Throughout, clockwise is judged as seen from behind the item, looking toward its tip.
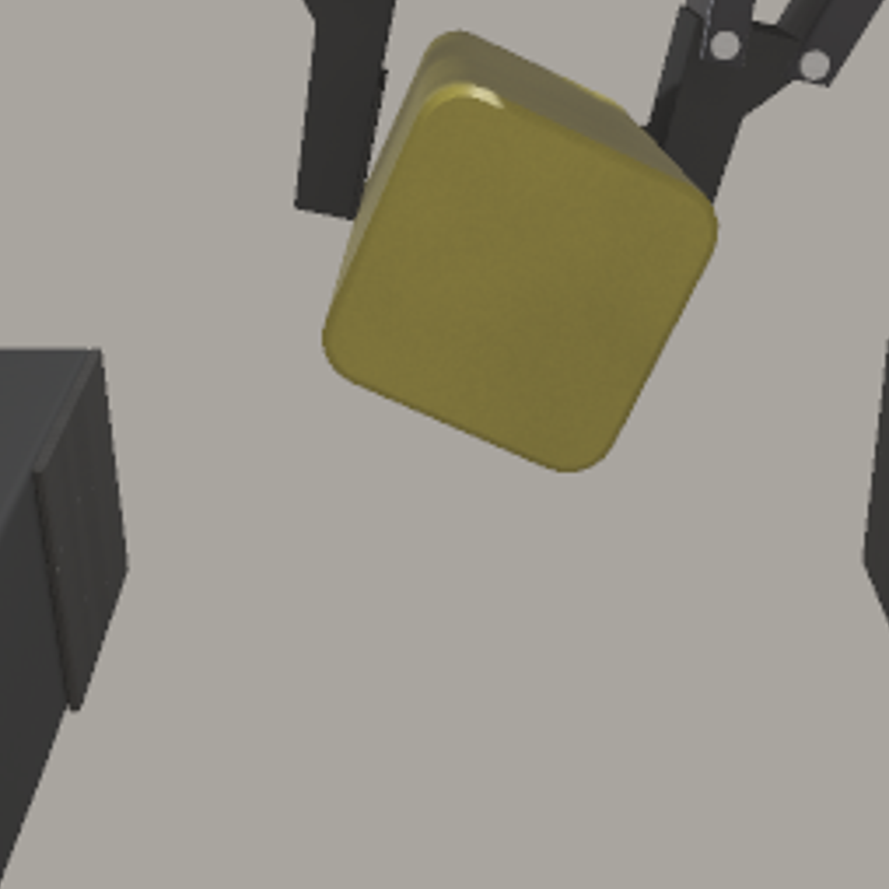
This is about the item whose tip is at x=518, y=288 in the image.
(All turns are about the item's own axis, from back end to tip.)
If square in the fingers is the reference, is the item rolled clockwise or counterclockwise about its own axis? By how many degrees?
12.5 deg counterclockwise

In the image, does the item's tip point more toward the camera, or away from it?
Toward
